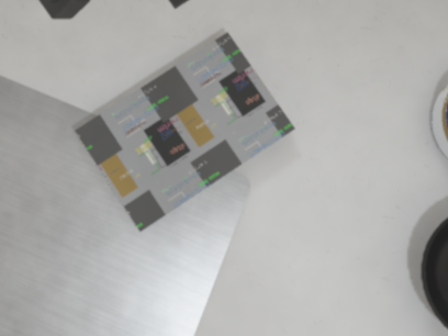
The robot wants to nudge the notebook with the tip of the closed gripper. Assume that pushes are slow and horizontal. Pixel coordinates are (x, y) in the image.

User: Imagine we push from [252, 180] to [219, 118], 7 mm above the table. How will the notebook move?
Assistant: It slides, and turns counterclockwise by about 25° (seen from above).
